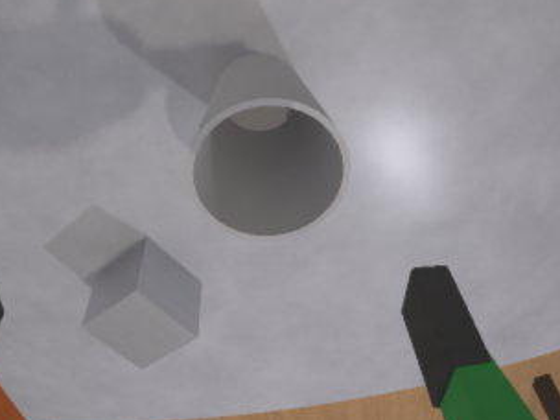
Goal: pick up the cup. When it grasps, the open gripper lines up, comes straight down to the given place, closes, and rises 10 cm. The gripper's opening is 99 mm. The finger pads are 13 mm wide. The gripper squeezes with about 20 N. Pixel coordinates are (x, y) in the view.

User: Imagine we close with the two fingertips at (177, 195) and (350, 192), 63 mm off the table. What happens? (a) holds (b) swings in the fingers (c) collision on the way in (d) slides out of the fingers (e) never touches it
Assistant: d
